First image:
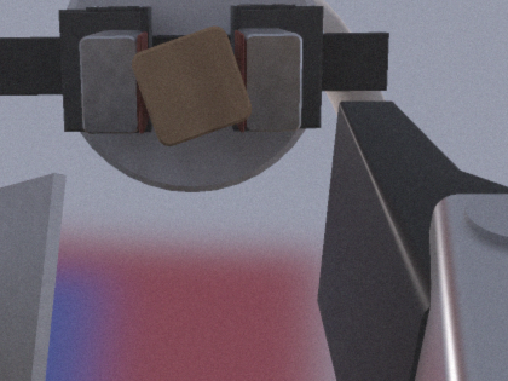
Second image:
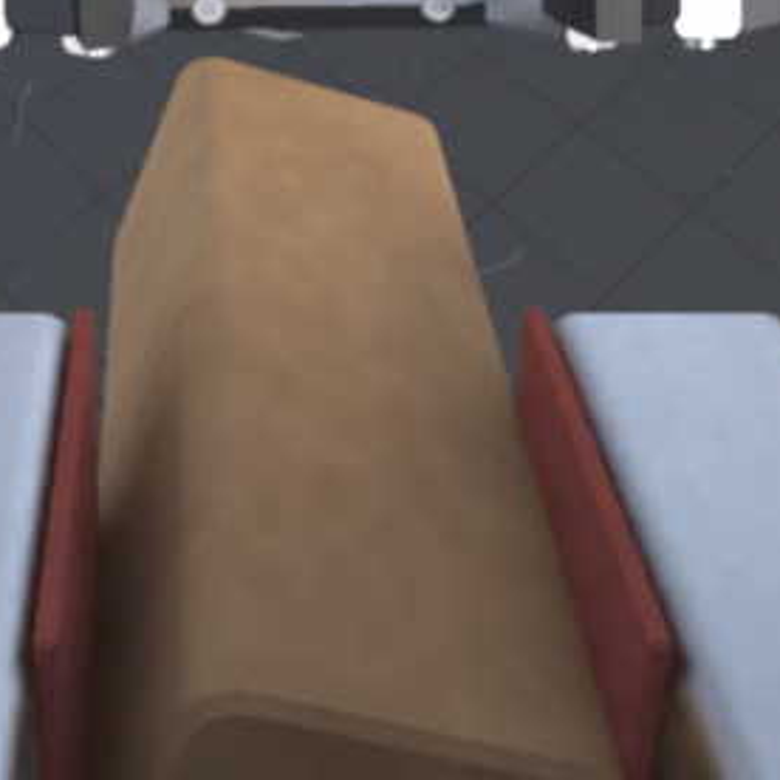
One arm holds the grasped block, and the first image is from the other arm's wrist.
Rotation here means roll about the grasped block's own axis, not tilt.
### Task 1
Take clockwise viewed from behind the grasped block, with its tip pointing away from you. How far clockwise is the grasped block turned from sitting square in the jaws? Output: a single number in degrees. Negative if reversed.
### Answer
18.7
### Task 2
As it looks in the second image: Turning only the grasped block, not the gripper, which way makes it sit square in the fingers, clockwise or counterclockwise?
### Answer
Counterclockwise
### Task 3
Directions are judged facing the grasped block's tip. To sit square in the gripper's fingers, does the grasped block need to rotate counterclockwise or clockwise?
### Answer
Clockwise
